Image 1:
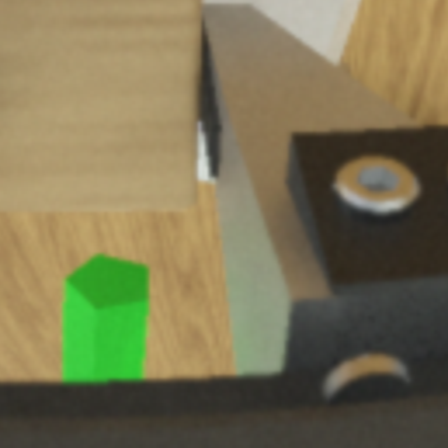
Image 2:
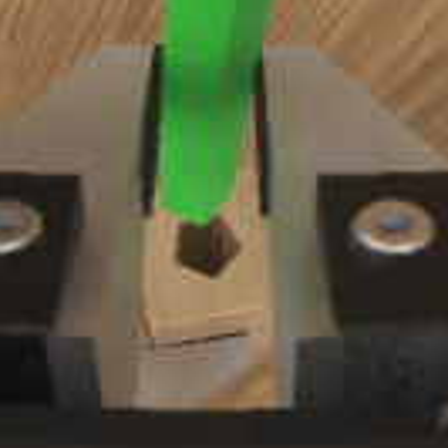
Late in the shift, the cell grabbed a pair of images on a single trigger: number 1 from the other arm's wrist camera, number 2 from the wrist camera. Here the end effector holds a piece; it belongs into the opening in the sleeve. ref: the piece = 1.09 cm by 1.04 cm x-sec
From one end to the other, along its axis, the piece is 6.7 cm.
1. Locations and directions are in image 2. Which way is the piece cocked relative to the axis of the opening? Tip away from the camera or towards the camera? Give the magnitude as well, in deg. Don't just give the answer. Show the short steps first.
If it were straight, the piece would be seen about 23° from end-on
It's seen about 21° from end-on
Its back end leans 23 - 21 = 2° towards the camera, so its tip points away from the camera
So: away, 2°
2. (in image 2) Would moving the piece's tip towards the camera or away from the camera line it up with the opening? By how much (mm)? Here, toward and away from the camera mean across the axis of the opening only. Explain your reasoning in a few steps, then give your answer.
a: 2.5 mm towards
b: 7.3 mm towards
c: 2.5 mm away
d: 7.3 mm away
Image 2: tip at (193, 189), opening at (206, 245)
Image 1: tip at (110, 280), opening at (85, 157)
Let g be the gap along the axis, d the offset away from image 2's camera, and s the offset to the right in image 2
s ≈ -1.4 mm
In image 2 it looks 8.2 mm out along the axis: 0.34 g + 0.94 d + 0.01 s = 8.2
In image 1 it looks 15.4 mm out along the axis: 0.86 g - 0.07 d - 0.5 s = 15.4
Solving: g = 17.3 mm, d = 2.5 mm
So: a
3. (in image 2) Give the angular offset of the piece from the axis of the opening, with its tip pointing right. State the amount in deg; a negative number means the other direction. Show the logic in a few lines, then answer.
Tip at (193, 189)
50 mm back along its center line: (211, 19)
If it were straight, that would be at (178, 2)
The difference has a component of 31.8 px right
At about 9.55 px/mm, that's 31.8 / 9.55 = 3.3 mm
Its back end leans asin(3.3 / 50) = 4° that way, so its tip points left
So: -4
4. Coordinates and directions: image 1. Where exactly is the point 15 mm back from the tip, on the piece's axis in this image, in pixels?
(106, 365)
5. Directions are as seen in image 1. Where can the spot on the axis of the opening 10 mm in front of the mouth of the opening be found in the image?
(87, 228)
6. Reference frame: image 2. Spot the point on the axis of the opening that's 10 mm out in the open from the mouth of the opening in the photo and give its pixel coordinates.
(205, 222)
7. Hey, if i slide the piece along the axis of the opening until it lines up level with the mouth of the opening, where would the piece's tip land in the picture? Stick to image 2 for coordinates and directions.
(196, 231)
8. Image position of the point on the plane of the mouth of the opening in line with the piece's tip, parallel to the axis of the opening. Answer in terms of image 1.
(108, 161)
